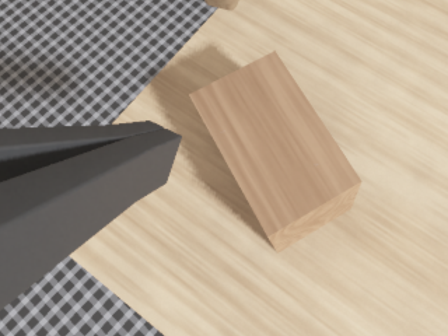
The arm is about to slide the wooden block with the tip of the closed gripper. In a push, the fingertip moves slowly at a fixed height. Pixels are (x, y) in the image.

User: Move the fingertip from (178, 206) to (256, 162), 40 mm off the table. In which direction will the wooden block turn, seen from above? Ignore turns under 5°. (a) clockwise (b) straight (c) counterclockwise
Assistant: b
